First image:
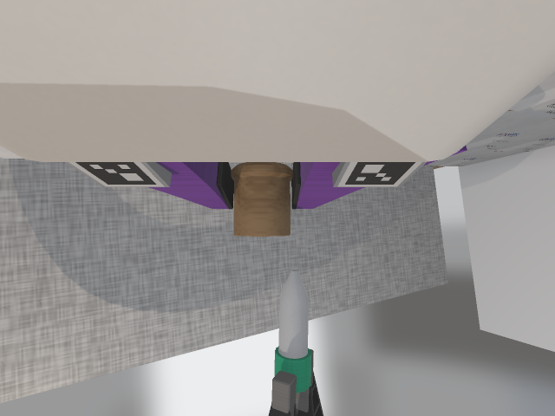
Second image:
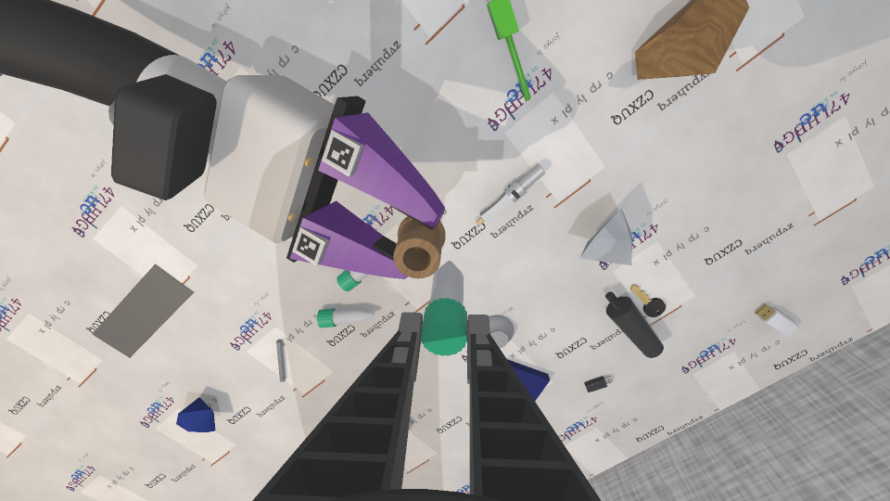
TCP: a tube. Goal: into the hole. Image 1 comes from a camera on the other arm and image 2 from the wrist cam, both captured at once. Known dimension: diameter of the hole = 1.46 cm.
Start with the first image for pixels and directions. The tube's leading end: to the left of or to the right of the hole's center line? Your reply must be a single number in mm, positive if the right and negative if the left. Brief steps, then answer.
Tip at [294, 270], hole at [262, 235]
Gap along the axis ≈ 17.2 mm
Pushed straight in, it lands at [294, 234]
Its miss has a component of 32.2 px to the right
Scale that way ≈ 2.18 px/mm
Offset = 32.2 / 2.18 = 14.8 mm
Final answer: 14.8
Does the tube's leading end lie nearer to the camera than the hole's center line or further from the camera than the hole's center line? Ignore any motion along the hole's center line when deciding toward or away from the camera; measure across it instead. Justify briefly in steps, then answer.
The first image: tip at [294, 270], hole at [262, 235]
The second image: tip at [449, 263], hole at [416, 259]
Let g be the gap along the axis, d the offset away from the first image's camera, and s the offset to the right in the first image
s ≈ 14.8 mm
In the first image it looks 16.8 mm out along the axis: 1.0 g - 0.03 d = 16.8
In the second image it looks 15.5 mm across the axis (right is positive): 0.97 d + 0.22 s = 15.5
Solving: g = 17.2 mm, d = 12.6 mm
Final answer: further
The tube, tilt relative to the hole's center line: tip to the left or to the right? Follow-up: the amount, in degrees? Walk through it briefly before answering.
Tip at [294, 270]
30 mm back along its center line: [293, 335]
If it were straight, that would be at [295, 335]
The difference has a component of 1.6 px to the left
At about 2.13 px/mm, that's 1.6 / 2.13 = 0.8 mm
Its rear end leans asin(0.8 / 30) = 2° that way, so its tip points to the right
Final answer: right, 2°
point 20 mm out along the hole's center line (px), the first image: [262, 282]
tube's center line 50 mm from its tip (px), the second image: [444, 337]
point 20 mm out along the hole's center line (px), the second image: [412, 280]
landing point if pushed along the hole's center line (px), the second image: [450, 246]
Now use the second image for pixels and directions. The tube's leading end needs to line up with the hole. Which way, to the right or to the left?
left
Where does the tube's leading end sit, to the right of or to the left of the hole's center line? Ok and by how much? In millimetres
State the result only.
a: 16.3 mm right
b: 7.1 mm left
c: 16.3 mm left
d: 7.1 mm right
a
